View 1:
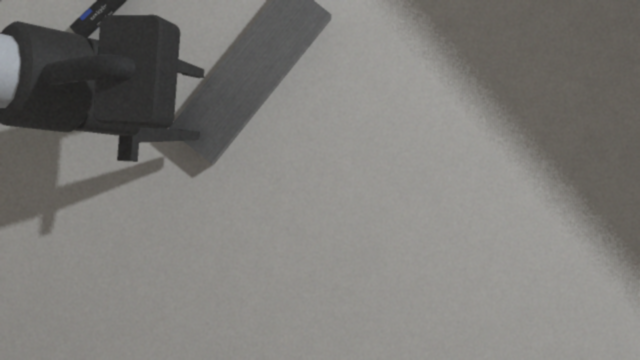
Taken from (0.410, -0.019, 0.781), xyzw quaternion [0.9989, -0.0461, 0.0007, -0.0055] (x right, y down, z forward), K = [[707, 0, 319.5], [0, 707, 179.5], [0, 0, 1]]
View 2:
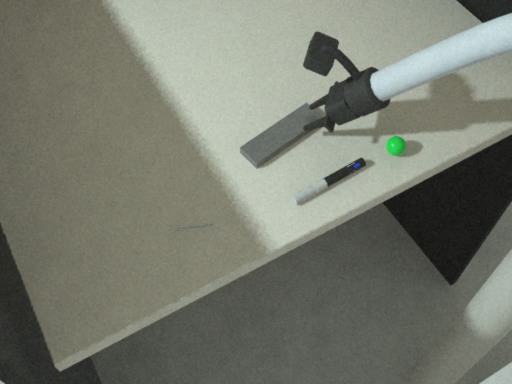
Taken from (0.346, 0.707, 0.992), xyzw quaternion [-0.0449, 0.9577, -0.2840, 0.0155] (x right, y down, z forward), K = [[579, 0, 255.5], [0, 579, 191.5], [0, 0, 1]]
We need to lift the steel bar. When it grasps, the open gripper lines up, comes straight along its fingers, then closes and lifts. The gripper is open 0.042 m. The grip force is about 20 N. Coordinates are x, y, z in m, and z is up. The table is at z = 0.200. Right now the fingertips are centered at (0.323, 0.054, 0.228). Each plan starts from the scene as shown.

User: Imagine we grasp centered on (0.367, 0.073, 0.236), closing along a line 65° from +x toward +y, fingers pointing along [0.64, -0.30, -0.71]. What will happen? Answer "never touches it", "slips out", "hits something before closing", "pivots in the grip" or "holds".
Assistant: never touches it

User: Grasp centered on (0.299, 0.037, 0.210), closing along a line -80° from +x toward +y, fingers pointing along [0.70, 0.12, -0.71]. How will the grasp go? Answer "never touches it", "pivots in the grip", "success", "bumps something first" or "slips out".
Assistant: slips out

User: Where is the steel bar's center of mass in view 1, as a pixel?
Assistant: (251, 73)
